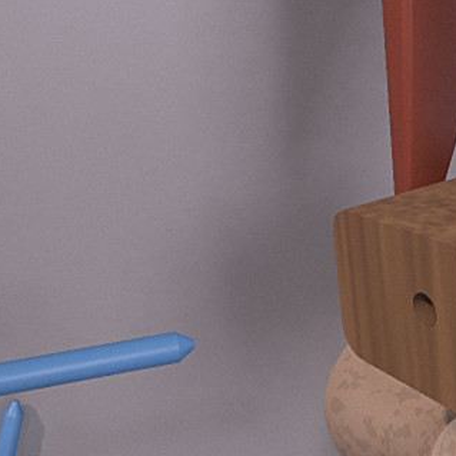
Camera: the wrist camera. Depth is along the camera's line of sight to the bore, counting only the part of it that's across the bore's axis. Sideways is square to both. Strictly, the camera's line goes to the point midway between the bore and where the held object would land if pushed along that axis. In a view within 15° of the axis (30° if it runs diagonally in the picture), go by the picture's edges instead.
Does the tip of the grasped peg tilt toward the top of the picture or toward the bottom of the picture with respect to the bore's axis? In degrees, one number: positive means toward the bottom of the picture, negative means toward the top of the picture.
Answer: 8

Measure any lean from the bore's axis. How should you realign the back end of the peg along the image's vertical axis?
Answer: Tilt it down

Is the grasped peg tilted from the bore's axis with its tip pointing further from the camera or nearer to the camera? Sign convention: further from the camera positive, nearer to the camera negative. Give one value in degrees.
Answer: -10

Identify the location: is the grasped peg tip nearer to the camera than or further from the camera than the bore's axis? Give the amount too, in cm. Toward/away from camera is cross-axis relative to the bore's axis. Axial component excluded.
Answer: 1.4 cm further
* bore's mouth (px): (424, 309)
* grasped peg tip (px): (194, 343)
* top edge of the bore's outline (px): (417, 292)
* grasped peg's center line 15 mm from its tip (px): (86, 363)
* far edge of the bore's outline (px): (414, 312)
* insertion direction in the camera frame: [0.87, -0.15, 0.46]
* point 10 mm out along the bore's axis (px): (367, 330)
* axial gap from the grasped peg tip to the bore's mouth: 2.9 cm
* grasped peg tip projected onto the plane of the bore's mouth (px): (358, 287)
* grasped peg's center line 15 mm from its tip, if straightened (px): (93, 378)
